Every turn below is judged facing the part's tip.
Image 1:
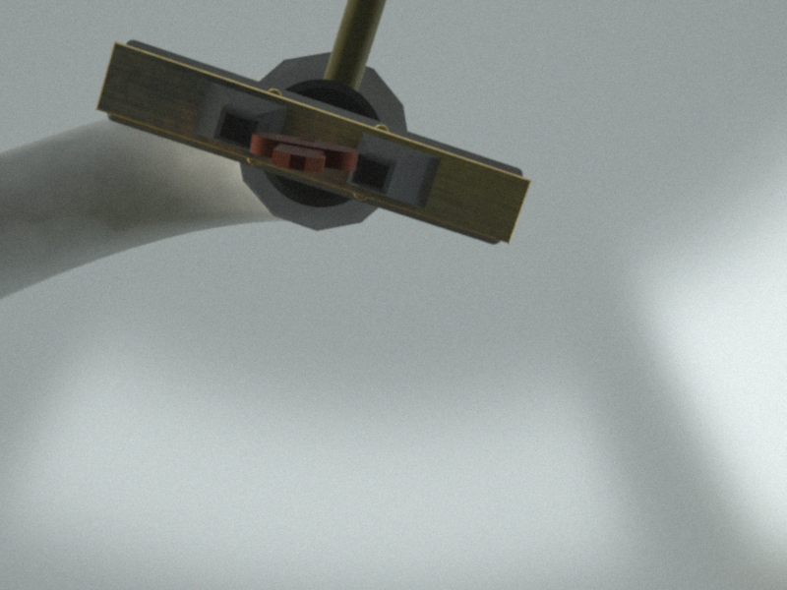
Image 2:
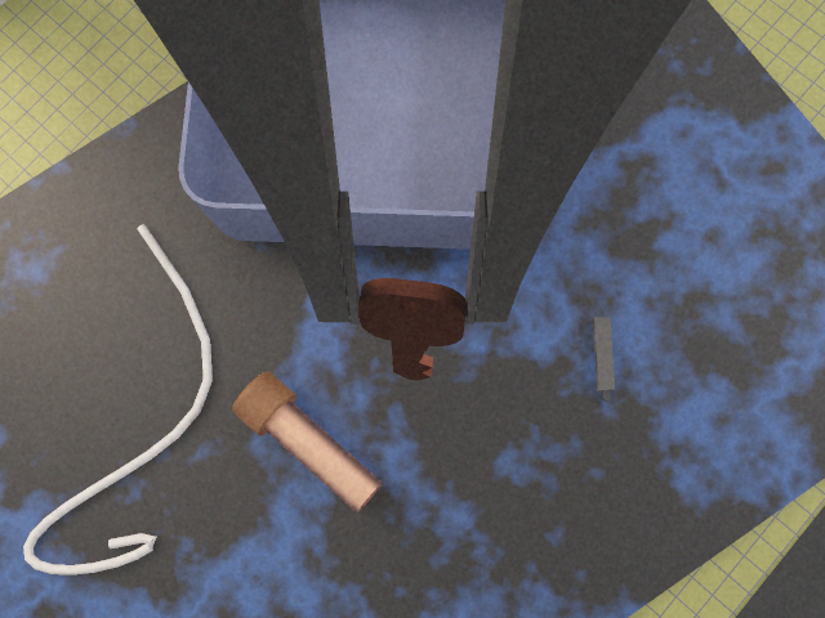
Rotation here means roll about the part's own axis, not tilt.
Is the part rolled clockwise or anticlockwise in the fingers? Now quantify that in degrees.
Anticlockwise, 8 degrees
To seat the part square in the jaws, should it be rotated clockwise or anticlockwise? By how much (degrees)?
Clockwise, 8 degrees
